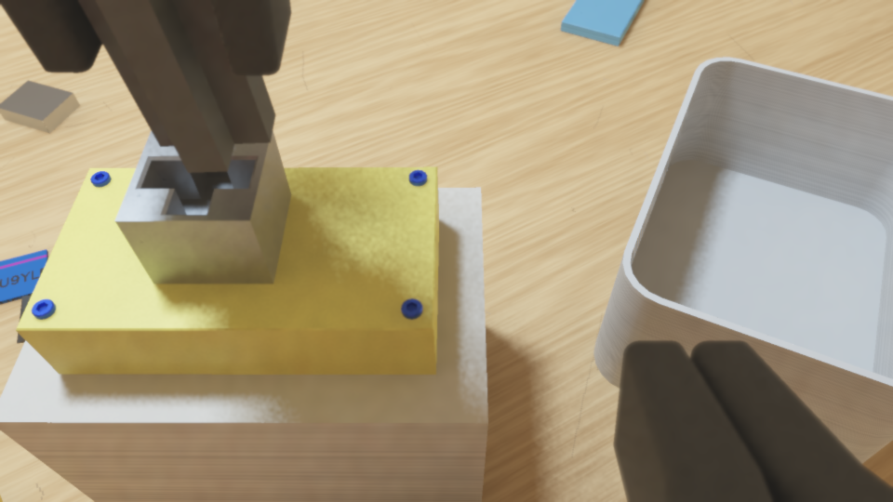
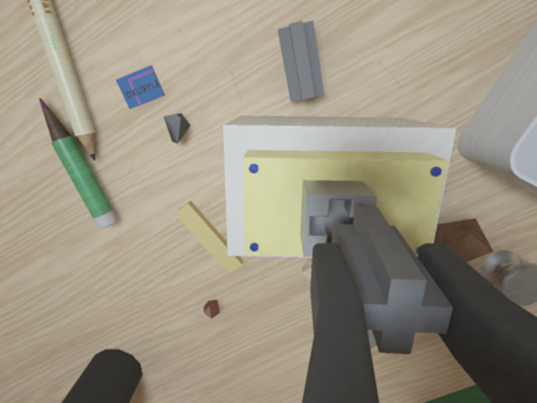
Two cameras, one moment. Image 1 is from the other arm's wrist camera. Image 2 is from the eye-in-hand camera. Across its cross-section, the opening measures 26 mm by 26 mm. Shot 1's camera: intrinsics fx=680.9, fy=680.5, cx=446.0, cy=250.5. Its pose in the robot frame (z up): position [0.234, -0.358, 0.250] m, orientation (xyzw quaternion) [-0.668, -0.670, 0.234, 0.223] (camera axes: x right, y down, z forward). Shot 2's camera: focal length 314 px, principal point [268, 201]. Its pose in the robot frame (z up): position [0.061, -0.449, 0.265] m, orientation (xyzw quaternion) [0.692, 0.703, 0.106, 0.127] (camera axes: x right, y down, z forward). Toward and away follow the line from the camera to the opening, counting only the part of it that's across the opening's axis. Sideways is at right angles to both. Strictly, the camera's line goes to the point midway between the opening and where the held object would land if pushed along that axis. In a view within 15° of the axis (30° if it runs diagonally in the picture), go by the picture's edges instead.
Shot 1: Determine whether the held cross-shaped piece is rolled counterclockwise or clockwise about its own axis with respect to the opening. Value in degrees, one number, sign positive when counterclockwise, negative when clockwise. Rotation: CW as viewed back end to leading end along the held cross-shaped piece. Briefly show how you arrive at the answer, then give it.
Across its leading end, its midline runs from [164, 132] to [273, 128]
Matched to the opening, that would run from [164, 132] to [273, 129]
So it's rolled about 1° counterclockwise
Answer: 1

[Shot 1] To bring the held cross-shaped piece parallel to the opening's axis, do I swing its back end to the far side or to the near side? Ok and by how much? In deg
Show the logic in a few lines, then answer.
If it were straight, the held cross-shaped piece would be seen about 51° from end-on
It's seen about 49° from end-on
Its back end leans 51 - 49 = 2° to the near side, so its leading end points to the far side
Answer: far side, 2°

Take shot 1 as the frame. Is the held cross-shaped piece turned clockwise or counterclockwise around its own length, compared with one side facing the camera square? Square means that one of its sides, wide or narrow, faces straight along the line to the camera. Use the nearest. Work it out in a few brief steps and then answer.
Across its leading end, its midline runs from [164, 132] to [273, 128]
Square to the camera, that would run from [164, 150] to [270, 111]
So it's rolled about 27° clockwise
Answer: clockwise
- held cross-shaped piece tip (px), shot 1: [218, 130]
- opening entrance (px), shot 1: [198, 171]
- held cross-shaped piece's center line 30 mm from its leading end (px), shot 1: [169, 19]
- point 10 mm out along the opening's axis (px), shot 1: [184, 141]
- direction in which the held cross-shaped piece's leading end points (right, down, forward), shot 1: [0.05, 0.58, 0.82]
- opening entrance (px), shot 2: [338, 227]
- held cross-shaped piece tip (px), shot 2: [362, 234]
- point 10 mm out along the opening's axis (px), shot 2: [343, 236]
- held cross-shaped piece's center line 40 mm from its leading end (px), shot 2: [390, 295]
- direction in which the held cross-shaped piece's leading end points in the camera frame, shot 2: [0.07, -0.36, 0.93]
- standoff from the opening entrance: 11.4 mm
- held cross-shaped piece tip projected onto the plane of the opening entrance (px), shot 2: [356, 223]
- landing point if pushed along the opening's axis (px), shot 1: [231, 165]
